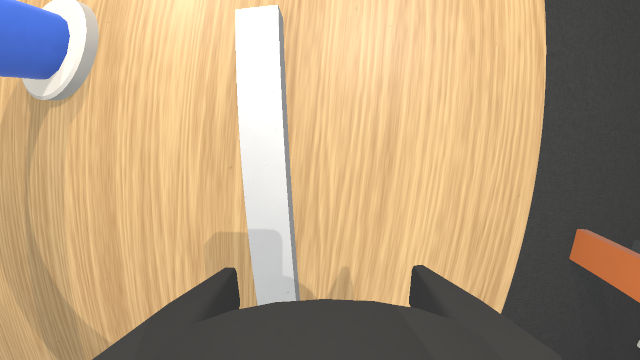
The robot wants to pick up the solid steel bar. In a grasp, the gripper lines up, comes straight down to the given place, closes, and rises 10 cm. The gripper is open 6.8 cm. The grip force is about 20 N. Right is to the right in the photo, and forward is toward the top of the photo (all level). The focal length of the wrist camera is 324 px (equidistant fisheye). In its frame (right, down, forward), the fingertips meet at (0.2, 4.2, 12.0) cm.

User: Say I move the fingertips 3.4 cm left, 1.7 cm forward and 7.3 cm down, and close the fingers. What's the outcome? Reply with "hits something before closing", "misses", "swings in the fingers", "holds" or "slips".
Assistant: misses

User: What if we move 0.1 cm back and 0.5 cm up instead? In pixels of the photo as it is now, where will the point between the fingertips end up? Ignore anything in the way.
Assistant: (324, 295)

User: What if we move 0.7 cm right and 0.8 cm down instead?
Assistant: (340, 278)

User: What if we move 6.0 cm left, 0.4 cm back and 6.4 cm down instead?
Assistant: (222, 238)

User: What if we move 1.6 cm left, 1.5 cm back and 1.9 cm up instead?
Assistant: (280, 348)

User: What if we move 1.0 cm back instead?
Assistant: (324, 309)

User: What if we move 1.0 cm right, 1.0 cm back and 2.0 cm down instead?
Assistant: (345, 287)

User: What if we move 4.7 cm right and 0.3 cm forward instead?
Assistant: (440, 277)
